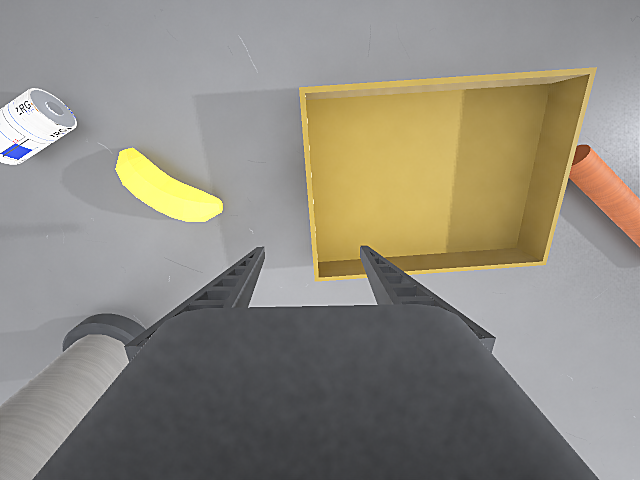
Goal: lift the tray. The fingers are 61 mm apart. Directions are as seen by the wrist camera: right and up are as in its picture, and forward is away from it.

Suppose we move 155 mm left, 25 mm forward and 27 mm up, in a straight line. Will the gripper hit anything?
No

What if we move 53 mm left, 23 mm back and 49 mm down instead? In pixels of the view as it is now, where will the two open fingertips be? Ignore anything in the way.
[158, 343] and [270, 340]

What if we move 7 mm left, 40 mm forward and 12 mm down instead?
[267, 265] and [344, 264]

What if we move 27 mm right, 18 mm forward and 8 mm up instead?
[308, 239] and [394, 238]

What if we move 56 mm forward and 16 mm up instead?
[278, 229] and [350, 229]

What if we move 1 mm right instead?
[266, 252] and [361, 250]

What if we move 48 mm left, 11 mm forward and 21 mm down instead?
[198, 282] and [288, 280]

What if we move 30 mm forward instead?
[273, 250] and [354, 249]

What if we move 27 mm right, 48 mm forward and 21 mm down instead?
[310, 274] and [384, 273]
